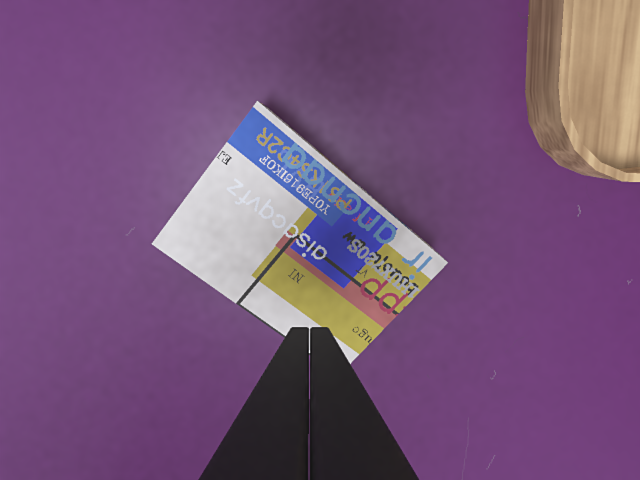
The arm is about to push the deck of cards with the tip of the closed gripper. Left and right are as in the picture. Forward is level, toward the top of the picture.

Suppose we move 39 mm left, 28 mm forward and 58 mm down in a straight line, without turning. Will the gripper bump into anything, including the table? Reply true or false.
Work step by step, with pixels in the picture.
Path of the gripper's tip: [309, 351] to [211, 209]
Height above the table: 56 mm to -2 mm
After 51 mm, a finger hits the deck of cards at [237, 260].
Answer: true
